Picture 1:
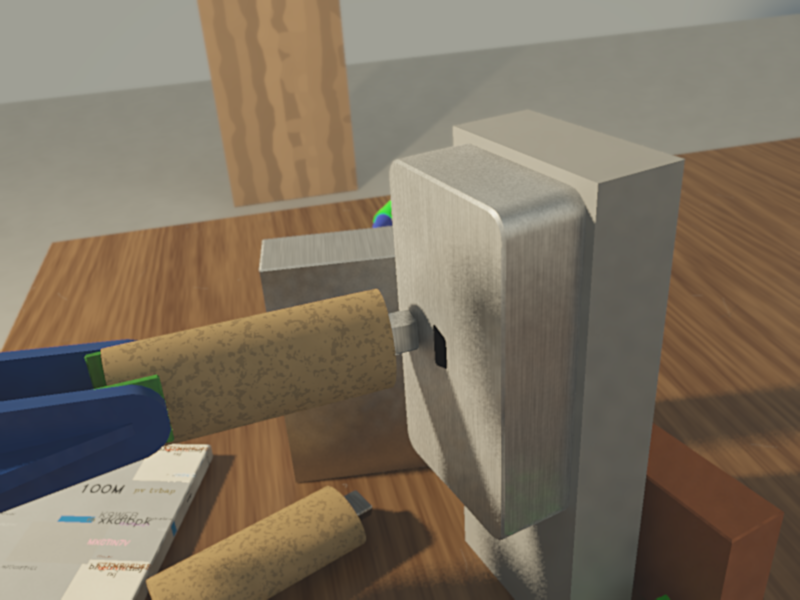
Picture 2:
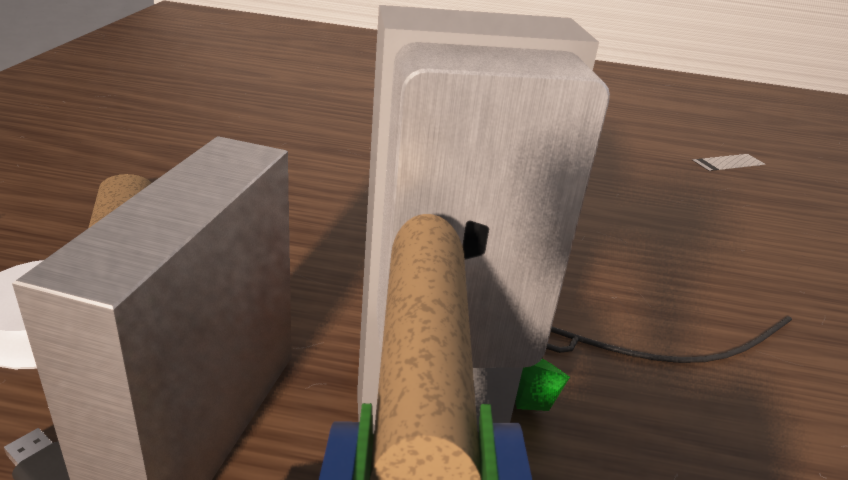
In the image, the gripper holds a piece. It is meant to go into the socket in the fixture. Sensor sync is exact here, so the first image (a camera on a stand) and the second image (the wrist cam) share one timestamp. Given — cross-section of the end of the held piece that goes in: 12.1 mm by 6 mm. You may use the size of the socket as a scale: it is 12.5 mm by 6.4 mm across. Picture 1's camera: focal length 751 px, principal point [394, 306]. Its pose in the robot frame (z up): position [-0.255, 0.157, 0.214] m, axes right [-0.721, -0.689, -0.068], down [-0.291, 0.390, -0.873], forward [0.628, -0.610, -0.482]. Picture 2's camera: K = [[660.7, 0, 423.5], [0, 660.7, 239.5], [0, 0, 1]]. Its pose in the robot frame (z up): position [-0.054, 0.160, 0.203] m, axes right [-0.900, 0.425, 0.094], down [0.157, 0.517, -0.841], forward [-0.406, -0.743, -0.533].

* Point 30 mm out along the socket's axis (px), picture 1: [338, 384]
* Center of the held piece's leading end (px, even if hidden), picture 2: [427, 244]
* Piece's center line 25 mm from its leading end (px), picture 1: [328, 352]
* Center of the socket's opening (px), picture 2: [475, 240]
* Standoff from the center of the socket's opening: 0.6 mm
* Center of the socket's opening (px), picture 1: [440, 349]
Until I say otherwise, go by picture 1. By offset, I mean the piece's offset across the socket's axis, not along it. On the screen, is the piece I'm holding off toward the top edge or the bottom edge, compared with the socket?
top
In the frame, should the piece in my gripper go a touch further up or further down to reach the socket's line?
down
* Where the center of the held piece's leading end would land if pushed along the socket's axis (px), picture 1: [416, 331]
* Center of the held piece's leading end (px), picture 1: [414, 331]
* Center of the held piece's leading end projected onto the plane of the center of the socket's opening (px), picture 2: [427, 242]
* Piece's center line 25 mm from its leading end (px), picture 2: [427, 298]
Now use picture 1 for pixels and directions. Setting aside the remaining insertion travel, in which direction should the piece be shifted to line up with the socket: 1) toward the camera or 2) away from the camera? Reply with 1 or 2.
1
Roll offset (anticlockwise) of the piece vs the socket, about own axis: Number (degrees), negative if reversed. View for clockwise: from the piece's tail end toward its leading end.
7
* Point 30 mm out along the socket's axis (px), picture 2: [498, 308]
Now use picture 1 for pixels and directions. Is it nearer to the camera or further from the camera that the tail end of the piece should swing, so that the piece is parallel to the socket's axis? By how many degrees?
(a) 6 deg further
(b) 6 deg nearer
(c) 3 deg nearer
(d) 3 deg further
b
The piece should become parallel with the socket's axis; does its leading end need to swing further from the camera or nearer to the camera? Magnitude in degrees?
6 deg further
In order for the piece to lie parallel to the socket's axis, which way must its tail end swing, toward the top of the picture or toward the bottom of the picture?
Down
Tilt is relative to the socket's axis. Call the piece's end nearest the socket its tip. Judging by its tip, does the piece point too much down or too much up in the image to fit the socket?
down
